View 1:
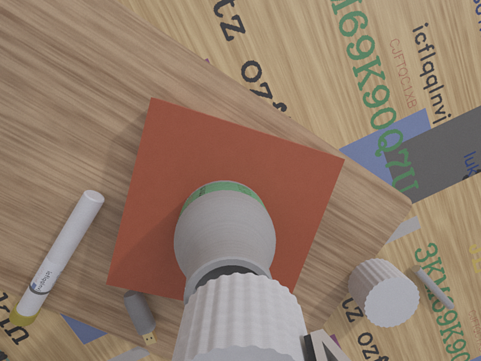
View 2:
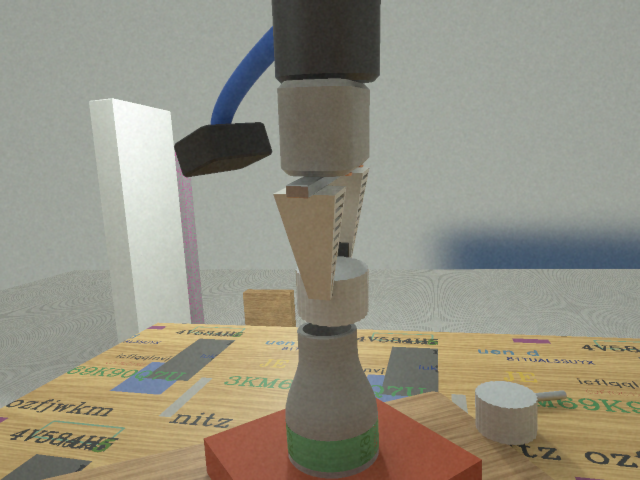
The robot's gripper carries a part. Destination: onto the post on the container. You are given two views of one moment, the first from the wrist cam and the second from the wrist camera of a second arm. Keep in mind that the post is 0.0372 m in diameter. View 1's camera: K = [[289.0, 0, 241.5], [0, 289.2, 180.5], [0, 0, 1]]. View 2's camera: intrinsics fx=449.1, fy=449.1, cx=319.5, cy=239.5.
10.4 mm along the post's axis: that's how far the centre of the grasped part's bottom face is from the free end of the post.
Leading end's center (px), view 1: (242, 321)
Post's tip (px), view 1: (230, 299)
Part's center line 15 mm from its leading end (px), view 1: (242, 359)
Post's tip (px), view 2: (326, 327)
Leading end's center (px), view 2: (332, 310)
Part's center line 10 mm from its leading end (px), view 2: (332, 295)
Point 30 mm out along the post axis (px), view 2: (324, 280)
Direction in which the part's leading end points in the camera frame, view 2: [0.02, 0.96, 0.28]
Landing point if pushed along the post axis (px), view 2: (333, 326)
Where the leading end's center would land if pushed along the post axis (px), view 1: (240, 303)

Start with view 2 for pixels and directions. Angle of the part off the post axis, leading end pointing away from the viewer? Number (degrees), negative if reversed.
8

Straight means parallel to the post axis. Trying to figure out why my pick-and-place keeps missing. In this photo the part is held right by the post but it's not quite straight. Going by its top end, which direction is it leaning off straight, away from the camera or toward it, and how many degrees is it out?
Toward the camera, 8°

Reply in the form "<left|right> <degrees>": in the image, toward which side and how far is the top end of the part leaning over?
right 2

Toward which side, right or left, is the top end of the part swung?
right

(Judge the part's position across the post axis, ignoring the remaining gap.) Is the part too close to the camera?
No.

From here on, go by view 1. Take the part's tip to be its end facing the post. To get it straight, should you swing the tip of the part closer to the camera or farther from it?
farther
